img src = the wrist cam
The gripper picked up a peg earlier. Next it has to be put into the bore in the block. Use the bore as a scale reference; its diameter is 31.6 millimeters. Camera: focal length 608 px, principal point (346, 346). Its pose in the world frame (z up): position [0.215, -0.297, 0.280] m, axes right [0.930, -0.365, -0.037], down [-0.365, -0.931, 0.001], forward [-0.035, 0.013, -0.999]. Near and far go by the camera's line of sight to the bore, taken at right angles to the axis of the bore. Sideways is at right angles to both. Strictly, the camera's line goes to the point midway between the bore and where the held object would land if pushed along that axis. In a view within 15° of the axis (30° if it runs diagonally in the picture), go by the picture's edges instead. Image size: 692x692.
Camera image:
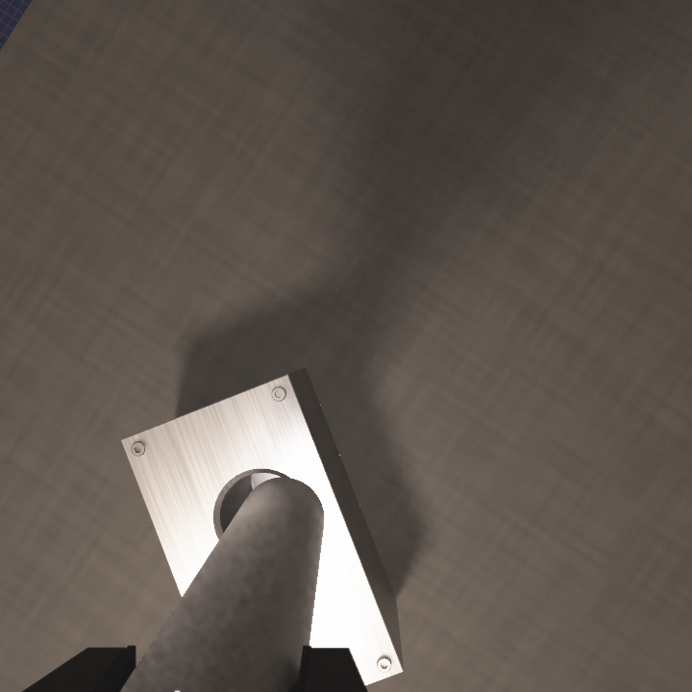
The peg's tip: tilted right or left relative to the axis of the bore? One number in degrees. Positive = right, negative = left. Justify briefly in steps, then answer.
Tip at (282, 518)
50 mm back along its center line: (263, 571)
If it were straight, that would be at (256, 571)
The difference has a component of 5.9 px right
At about 3.67 px/mm, that's 5.9 / 3.67 = 1.6 mm
Its back end leans asin(1.6 / 50) = 2° that way, so its tip points left
Final answer: -2
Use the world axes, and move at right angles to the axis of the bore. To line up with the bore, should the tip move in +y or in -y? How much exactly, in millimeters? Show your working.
Move right ≈ -6.7 mm, along [0.64, -0.77, 0.00]
Move away from the camera ≈ 4.2 mm, along [-0.77, -0.64, 0.00]
y: -6.7 × -0.77 + 4.2 × -0.64 = 2.5 mm
Final answer: +y, 2.5 mm
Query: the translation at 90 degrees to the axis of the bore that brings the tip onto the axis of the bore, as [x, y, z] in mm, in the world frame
[-7.5, 2.5, 0.0]
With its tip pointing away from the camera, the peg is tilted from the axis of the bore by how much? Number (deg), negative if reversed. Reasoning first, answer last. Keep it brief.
If it were straight, the peg would be seen about 18° from end-on
It's seen about 17° from end-on
Its back end leans 18 - 17 = 1° towards the camera, so its tip points away from the camera
Final answer: 1
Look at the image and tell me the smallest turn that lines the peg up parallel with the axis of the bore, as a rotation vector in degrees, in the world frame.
[-1, -2, 0]
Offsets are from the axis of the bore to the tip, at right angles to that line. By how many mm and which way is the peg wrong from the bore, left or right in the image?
6.7 mm right
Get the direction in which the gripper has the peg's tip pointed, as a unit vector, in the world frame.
[-0.04, 0.01, -1.00]
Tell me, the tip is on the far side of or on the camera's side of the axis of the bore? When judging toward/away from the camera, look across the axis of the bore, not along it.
Camera's side
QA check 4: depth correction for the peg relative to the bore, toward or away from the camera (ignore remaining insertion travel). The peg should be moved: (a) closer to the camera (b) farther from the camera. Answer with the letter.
b
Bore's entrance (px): (262, 517)
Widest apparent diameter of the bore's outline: 88 px
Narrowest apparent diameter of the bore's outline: 86 px
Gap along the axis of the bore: 2.6 mm
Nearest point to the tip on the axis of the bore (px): (260, 519)
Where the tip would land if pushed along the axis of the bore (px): (283, 516)
